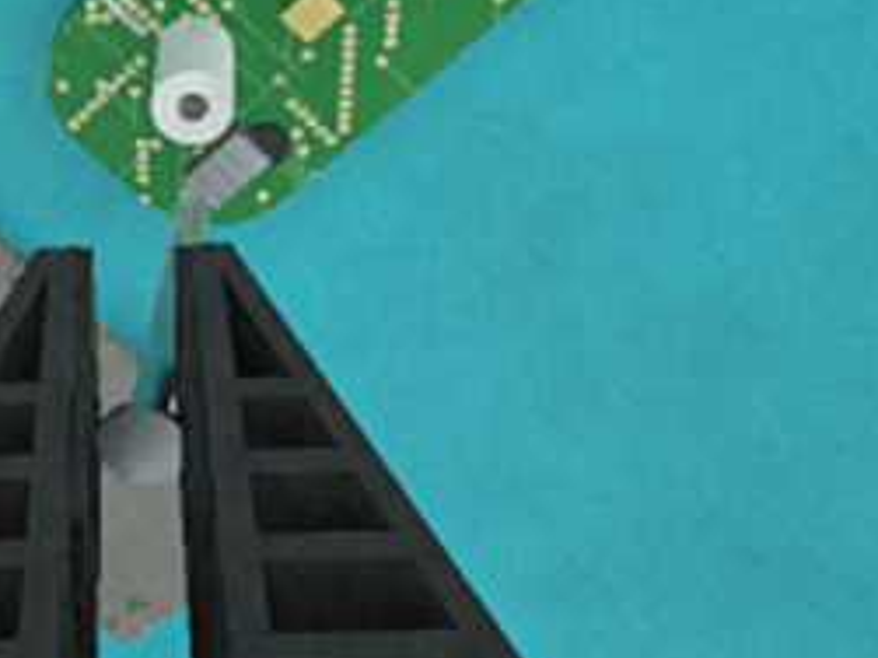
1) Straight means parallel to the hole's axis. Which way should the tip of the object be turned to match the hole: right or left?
Left
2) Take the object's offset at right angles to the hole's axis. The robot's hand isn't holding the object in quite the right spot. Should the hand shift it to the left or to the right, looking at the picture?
It should shift it to the left.
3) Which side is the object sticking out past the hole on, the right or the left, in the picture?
right
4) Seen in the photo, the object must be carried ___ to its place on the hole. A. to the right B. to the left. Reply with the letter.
B
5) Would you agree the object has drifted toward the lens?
No
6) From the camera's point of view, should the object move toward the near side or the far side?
Toward the near side.
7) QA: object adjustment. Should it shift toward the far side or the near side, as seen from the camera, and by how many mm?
Near side, 3 mm
